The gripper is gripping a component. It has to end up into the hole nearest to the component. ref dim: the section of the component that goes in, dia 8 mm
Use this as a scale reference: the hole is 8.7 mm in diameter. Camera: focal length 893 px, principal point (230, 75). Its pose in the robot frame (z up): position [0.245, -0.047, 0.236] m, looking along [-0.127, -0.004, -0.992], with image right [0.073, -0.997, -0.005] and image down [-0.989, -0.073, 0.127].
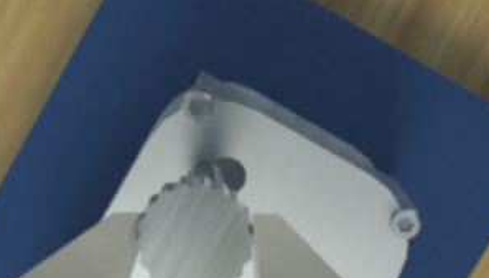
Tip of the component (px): (204, 178)
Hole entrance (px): (226, 176)
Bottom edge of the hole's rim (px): (226, 195)
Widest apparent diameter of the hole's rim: 39 px
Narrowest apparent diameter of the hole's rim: 38 px
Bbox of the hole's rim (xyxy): [207, 157, 246, 195]
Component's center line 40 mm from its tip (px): (196, 226)
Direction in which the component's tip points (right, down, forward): [0.00, -0.09, 1.00]
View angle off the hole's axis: 13.7°
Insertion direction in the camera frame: [0.01, -0.13, 0.99]
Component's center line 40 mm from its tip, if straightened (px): (196, 234)
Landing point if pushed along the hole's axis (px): (204, 177)
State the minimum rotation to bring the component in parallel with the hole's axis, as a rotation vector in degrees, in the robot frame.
[0, -2, 0]
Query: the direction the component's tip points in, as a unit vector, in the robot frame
[-0.04, 0.00, -1.00]
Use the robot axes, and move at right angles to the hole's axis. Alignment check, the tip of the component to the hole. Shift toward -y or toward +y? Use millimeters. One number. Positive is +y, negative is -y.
-4.7
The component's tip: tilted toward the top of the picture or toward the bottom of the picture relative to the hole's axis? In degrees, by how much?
Down, 2.1°
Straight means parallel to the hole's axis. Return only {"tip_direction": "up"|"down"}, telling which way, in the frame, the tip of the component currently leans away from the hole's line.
{"tip_direction": "down"}
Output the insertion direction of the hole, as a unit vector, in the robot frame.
[0.00, 0.00, -1.00]
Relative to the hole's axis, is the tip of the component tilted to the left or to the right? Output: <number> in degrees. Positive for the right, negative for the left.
0.0
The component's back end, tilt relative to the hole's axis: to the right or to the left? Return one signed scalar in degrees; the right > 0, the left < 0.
0.0
